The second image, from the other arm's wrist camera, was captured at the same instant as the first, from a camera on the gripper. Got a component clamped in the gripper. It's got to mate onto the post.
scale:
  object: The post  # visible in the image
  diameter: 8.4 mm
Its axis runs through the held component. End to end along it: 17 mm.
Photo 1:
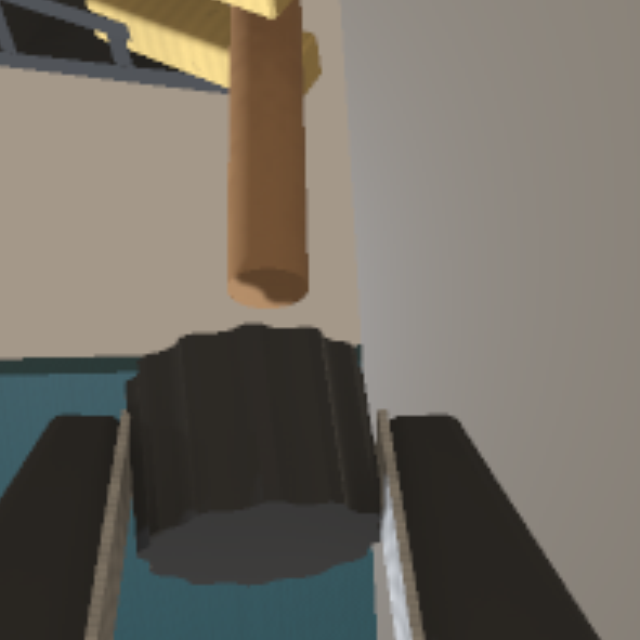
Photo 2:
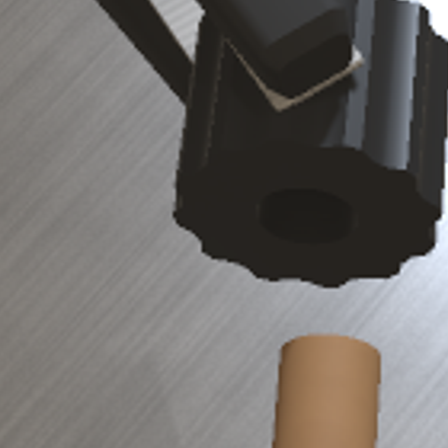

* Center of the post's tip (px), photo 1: (267, 289)
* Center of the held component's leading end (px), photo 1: (244, 379)
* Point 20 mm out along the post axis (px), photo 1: (268, 469)
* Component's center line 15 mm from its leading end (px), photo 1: (260, 522)
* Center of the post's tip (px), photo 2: (330, 355)
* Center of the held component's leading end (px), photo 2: (306, 216)
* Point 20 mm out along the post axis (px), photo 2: (345, 142)
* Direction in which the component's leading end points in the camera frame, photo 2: [-0.09, 0.80, -0.59]
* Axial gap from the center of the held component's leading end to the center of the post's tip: 11.6 mm
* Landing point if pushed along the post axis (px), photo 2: (296, 343)
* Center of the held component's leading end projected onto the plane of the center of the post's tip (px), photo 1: (244, 276)

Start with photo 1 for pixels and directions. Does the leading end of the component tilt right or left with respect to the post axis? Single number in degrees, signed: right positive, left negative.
-6

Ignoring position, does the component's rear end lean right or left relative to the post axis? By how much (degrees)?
Right, 6°

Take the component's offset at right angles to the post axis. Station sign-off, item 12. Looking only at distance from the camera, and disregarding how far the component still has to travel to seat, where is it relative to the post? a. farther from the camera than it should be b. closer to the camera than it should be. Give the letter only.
b

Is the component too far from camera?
No

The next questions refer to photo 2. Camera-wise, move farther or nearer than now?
Farther

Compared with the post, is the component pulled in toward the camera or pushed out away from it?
Pulled in
